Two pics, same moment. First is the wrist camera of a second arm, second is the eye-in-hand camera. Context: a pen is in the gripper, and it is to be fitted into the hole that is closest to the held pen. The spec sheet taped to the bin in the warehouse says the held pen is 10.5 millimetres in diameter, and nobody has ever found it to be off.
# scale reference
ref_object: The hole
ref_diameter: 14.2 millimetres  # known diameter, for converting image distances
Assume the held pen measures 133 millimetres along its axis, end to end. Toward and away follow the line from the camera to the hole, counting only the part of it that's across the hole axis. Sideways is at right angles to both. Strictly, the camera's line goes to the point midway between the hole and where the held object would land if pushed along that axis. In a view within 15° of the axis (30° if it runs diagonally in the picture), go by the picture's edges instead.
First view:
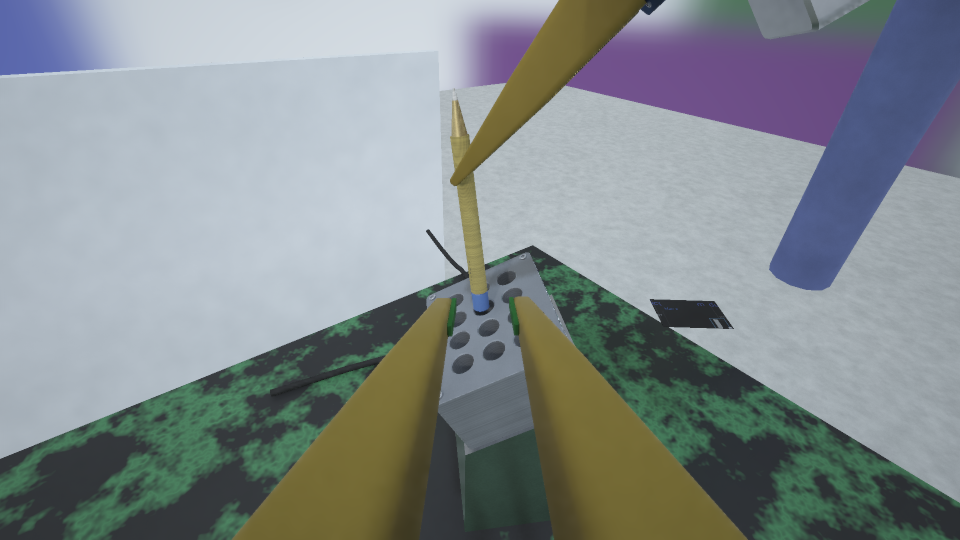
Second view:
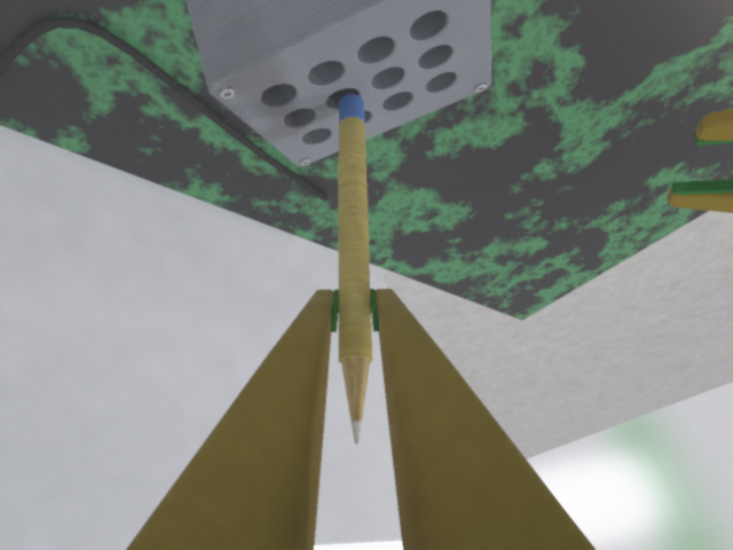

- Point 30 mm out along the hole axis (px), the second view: (363,163)
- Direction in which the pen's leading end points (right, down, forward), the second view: [-0.02, -0.88, 0.47]
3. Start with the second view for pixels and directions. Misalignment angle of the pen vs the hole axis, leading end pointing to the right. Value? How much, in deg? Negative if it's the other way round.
12.5
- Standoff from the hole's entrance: 1.9 mm
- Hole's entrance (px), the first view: (483,306)
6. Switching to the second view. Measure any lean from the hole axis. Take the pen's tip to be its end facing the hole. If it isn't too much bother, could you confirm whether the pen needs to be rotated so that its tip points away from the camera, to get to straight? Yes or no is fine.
No
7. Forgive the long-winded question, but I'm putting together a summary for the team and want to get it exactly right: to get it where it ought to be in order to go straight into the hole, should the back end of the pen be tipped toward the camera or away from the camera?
Away
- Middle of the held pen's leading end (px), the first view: (481,308)
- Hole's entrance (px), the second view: (343,99)
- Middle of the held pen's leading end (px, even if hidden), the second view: (351,102)
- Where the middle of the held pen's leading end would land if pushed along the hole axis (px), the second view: (350,98)
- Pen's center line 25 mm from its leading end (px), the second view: (352,148)
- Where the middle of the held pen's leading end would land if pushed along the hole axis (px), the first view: (482,310)
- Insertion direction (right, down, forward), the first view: [0.40, 0.72, 0.56]
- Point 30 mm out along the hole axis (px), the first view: (464,274)
